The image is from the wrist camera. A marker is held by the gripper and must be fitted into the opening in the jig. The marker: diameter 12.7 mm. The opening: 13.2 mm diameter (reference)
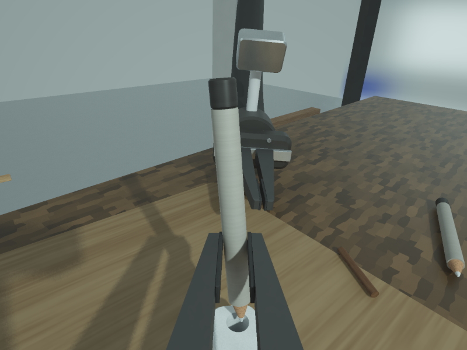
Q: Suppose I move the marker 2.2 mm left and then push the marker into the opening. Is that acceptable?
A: Not yet. Tilt the marker's upper end 7° right and 8° towards the camera, pivoting on its lower end. Then make that move, and guide it straight in.
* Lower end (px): (241, 321)
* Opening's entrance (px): (237, 321)
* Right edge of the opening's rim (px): (249, 323)
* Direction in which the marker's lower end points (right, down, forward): [0.07, 0.95, 0.29]

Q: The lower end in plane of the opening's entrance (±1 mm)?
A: Yes
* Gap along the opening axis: 0.3 mm
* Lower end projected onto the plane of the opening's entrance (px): (241, 321)
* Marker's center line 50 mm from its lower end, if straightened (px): (246, 252)
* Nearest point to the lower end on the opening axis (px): (237, 321)
